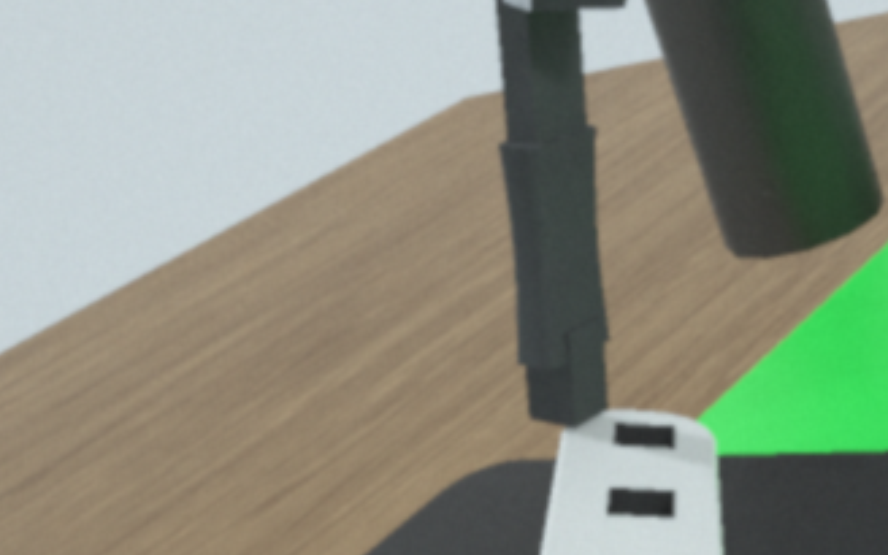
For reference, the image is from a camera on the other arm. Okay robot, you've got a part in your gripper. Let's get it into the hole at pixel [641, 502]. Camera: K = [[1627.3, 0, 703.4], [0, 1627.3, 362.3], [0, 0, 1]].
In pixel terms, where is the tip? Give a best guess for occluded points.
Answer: (569, 415)
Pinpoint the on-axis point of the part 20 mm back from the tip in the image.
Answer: (554, 217)
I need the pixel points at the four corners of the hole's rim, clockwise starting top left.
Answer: (608, 486), (675, 490), (675, 518), (606, 515)
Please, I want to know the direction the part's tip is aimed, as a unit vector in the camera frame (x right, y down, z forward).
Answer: [0.04, 0.94, 0.34]
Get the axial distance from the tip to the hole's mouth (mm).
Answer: 1
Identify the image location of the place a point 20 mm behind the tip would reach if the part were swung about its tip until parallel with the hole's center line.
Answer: (577, 217)
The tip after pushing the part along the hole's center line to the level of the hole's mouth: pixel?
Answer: (569, 420)
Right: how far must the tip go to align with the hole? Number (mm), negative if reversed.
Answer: 7
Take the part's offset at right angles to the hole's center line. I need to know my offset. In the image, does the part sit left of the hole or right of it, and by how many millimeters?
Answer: Left of it, 7 mm
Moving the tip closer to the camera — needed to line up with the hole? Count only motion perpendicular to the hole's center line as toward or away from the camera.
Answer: Yes
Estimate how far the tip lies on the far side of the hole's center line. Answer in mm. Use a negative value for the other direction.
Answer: 19
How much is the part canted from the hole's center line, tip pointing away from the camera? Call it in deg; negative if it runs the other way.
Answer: 0
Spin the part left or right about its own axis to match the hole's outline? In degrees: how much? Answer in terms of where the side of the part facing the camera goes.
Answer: 32° right
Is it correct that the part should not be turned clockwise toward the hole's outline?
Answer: Yes
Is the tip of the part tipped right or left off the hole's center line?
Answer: Right
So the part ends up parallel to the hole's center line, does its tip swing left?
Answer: Yes
